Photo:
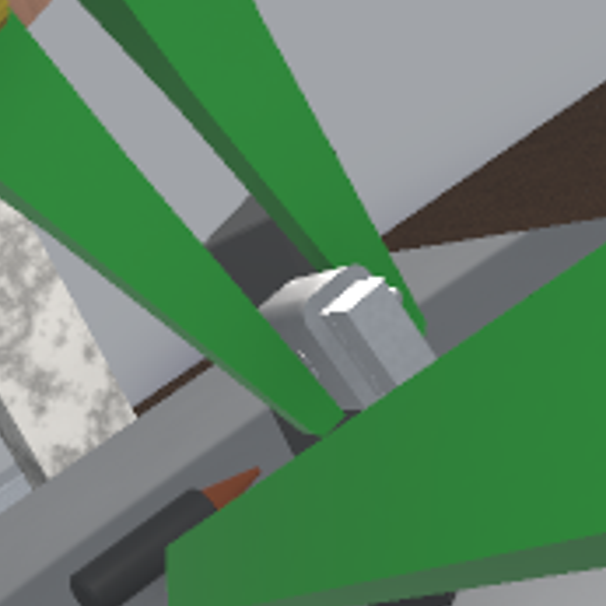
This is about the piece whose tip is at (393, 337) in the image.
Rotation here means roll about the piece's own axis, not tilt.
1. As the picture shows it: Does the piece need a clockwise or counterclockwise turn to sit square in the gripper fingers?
counterclockwise
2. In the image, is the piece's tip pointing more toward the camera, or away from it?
toward
